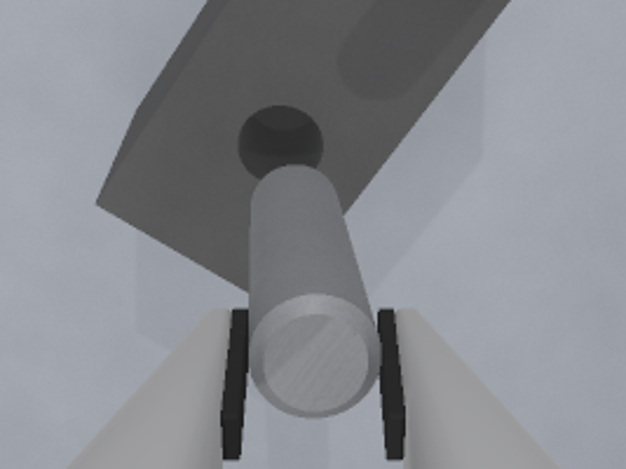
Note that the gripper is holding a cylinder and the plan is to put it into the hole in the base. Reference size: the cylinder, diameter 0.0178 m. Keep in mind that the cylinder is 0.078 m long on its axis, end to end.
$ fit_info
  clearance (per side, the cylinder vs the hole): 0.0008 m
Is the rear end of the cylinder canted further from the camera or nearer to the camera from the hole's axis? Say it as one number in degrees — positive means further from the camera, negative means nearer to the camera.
-10

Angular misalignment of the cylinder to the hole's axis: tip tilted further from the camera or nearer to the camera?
further

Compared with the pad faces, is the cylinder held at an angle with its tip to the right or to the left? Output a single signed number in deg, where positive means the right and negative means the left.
-3

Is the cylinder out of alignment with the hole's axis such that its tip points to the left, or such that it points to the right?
left

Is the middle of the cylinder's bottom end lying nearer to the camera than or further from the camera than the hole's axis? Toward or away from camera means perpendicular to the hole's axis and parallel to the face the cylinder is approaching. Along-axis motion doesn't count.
further

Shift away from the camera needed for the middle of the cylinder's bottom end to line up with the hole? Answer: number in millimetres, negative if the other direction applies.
-1.8

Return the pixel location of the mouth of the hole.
(280, 145)

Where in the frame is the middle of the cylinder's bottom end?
(294, 205)

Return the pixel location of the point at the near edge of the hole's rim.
(282, 105)

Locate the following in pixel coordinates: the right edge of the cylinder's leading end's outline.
(328, 206)

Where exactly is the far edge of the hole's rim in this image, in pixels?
(278, 184)

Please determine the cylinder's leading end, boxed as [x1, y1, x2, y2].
[260, 172, 328, 237]

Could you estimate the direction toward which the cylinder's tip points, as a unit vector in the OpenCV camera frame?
[-0.05, -0.25, 0.97]

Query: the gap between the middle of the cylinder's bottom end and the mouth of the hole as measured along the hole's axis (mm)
26.4 mm

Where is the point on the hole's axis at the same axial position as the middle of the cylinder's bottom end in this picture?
(276, 196)

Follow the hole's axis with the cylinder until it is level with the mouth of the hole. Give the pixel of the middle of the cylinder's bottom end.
(296, 154)

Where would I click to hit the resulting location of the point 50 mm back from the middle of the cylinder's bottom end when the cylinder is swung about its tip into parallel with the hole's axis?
(289, 342)
